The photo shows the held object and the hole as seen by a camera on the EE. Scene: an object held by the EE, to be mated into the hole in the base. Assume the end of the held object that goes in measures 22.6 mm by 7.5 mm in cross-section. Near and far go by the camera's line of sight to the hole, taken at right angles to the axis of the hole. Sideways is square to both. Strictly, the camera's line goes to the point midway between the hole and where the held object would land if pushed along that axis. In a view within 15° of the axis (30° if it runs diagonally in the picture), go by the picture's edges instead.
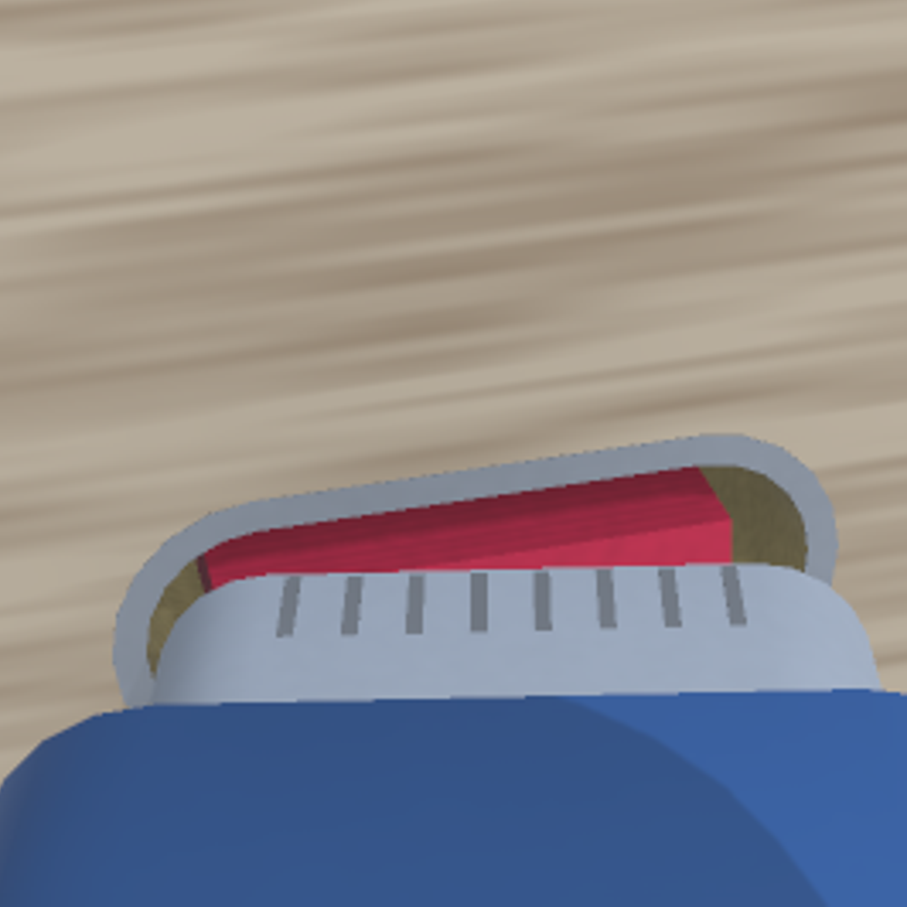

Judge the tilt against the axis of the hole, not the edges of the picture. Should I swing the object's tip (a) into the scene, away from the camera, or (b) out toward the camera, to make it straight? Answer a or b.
b
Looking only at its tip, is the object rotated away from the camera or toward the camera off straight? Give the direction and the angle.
Away from the camera, 9°
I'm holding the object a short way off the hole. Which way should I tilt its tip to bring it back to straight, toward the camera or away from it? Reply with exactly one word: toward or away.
toward
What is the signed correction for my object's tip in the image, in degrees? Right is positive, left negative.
-12°
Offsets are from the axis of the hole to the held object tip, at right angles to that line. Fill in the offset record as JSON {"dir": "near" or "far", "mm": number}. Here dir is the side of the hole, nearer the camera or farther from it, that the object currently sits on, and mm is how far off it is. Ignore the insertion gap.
{"dir": "near", "mm": 1.1}
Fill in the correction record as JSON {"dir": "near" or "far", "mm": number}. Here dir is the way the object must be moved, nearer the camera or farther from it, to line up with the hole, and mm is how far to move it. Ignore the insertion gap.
{"dir": "far", "mm": 1.1}
